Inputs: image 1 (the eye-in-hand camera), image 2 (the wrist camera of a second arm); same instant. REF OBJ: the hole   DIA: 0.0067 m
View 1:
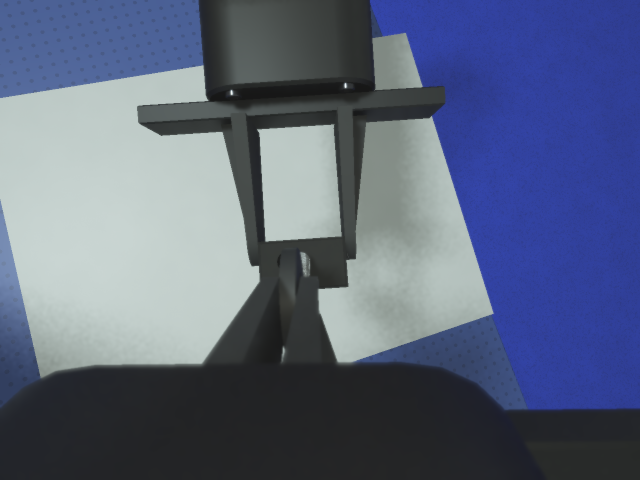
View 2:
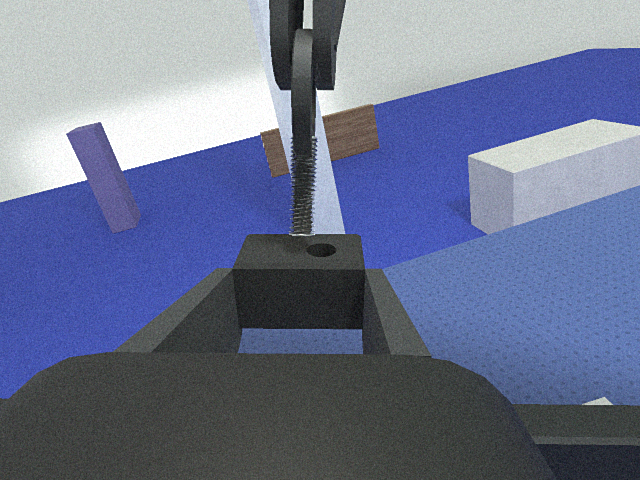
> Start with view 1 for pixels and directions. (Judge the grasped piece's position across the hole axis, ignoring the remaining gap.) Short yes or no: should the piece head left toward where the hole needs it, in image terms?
Yes
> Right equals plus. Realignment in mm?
-4.2 mm
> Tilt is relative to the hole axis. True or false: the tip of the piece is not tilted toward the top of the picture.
False
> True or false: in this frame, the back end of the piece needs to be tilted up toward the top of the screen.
True
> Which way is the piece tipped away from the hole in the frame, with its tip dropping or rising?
rising
